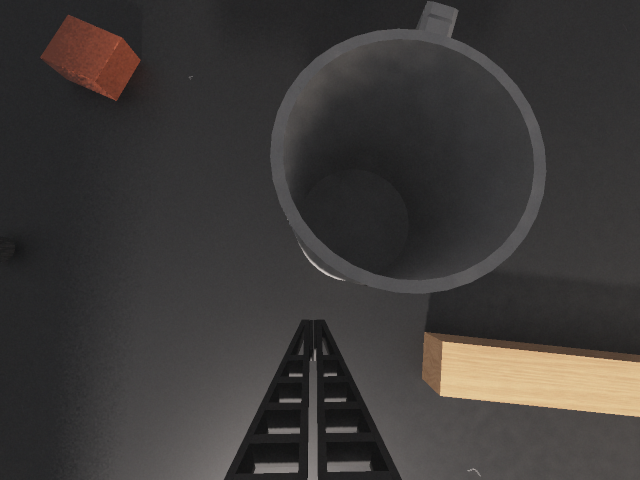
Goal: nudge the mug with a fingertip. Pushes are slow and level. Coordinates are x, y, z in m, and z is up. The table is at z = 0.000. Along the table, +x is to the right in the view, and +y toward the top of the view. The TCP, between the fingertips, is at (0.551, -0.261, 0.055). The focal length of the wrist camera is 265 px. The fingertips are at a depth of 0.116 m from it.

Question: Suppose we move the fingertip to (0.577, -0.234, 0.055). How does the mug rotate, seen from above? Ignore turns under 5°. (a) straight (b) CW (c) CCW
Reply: c

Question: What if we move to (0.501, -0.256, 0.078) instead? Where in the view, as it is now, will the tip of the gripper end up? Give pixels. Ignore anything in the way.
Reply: (170, 321)

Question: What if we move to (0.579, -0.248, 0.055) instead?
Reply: (376, 295)

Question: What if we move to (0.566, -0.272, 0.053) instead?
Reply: (347, 348)

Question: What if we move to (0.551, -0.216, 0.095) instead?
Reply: (313, 198)
